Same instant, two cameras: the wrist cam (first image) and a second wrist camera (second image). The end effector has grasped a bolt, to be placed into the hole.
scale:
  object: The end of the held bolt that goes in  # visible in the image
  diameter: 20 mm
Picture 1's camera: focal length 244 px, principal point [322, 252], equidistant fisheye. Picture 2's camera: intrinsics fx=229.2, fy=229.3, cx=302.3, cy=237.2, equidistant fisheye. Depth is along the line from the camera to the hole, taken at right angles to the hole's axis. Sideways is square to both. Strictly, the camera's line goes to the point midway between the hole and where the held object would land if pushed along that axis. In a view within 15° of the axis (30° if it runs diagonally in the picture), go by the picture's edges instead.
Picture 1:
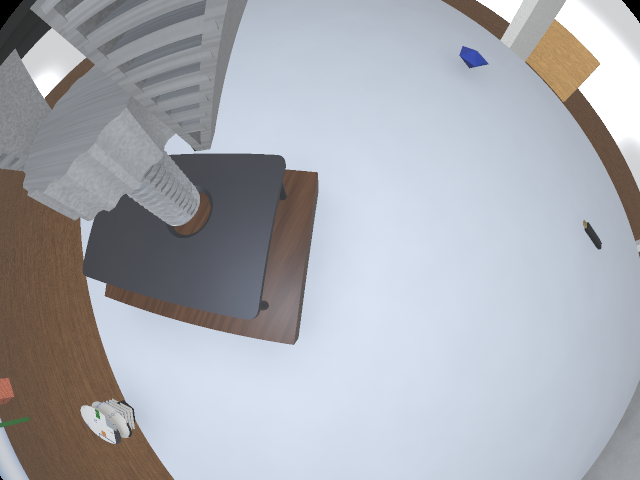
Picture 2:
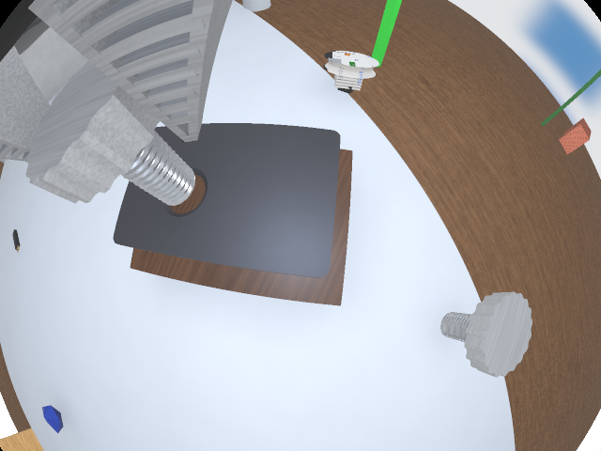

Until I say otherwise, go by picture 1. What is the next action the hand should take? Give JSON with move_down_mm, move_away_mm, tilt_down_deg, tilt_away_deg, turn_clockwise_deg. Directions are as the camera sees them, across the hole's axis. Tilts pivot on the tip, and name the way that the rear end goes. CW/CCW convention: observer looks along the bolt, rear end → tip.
{"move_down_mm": 0.0, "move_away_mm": -0.1, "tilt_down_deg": 2, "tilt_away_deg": 1, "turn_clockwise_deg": 0}
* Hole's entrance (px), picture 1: [187, 210]
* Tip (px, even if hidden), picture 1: [180, 205]
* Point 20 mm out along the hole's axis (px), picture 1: [164, 191]
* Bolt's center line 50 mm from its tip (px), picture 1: [107, 134]
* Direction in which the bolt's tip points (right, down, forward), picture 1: [-0.05, 0.23, 0.97]
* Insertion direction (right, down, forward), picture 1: [-0.01, 0.21, 0.98]
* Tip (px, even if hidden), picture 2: [177, 185]
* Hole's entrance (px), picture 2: [183, 191]
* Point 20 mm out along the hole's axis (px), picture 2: [162, 172]
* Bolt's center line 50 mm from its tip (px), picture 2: [102, 122]
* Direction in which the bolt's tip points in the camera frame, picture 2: [0.03, 0.19, 0.98]
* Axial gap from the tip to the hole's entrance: 6.4 mm
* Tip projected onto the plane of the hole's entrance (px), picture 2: [183, 191]
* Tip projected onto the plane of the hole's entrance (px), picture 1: [187, 210]
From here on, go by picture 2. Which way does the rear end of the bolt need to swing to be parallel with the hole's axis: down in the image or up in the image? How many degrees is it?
Up, 2°
